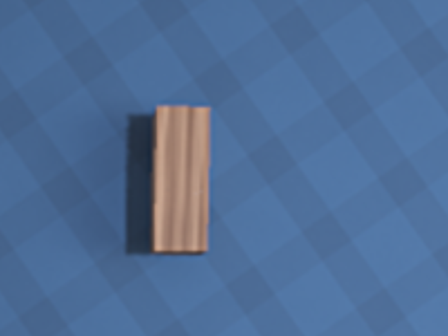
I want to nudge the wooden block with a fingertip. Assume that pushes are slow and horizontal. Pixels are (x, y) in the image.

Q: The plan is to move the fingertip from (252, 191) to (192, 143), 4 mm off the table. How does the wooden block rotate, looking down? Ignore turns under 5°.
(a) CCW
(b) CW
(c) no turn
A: a

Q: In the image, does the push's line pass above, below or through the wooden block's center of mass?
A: Above it

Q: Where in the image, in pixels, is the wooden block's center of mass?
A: (179, 182)
